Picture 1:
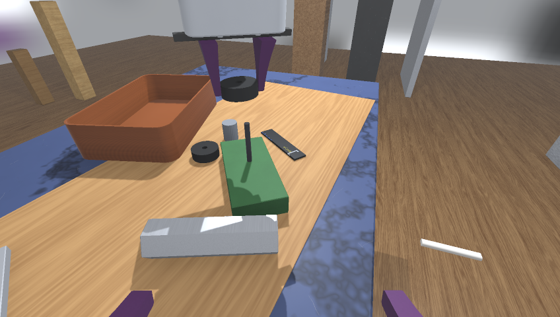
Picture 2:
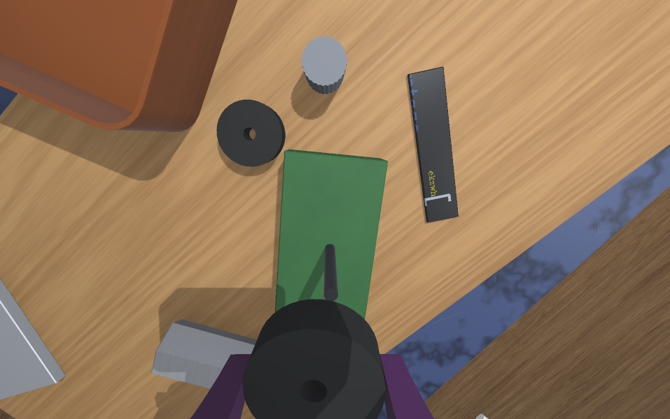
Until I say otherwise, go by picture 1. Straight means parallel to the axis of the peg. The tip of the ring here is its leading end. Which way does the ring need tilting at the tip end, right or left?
Left
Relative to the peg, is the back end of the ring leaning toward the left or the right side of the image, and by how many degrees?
Toward the left side, 2 degrees
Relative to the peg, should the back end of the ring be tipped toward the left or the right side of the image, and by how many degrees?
Toward the right side, 2 degrees
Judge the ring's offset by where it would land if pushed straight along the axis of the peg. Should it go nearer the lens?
No
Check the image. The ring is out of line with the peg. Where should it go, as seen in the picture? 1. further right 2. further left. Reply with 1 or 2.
1
